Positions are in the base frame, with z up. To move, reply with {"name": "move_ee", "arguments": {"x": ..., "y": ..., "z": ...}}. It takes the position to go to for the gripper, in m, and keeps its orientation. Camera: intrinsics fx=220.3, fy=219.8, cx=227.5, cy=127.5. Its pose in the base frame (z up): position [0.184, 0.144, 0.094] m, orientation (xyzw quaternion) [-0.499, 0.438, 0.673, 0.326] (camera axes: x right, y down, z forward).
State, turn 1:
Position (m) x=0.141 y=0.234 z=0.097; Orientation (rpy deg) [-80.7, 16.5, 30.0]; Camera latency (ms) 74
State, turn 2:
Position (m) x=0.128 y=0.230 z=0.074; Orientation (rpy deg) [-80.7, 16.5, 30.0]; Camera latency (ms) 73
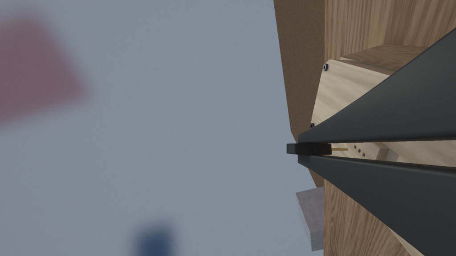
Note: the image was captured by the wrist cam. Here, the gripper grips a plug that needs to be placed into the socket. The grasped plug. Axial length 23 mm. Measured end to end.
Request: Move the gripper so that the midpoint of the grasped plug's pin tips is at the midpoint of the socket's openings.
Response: {"name": "move_ee", "arguments": {"x": 0.123, "y": 0.232, "z": 0.066}}
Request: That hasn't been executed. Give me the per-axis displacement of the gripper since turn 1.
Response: x=-0.013 y=-0.004 z=-0.023
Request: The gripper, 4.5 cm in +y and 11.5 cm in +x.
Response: {"name": "move_ee", "arguments": {"x": 0.243, "y": 0.275, "z": 0.074}}
